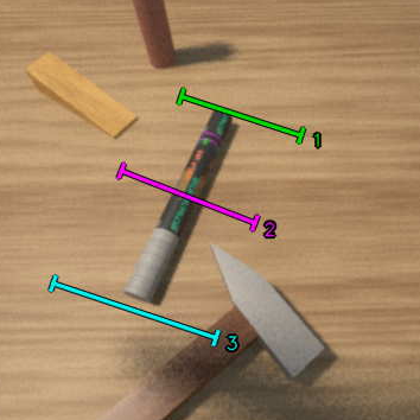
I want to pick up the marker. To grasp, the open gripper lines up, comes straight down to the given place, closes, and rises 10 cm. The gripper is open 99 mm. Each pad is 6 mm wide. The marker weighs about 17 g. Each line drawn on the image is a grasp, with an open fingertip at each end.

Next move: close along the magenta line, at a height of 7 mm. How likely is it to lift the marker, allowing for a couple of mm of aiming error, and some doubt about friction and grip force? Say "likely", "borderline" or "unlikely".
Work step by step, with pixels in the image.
Open fingertips: (121, 170) and (254, 223)
Way in: clear.
The fingers overlap it by 9 mm from their tips.
Width at the pads: 16 mm
Once gripped, the pads press on it about 5° from head-on.
Weight: about 17 g
Center of mass: (185, 194), 0 mm horizontally from the middle of where it's gripped
The pads can hold that.
Answer: likely
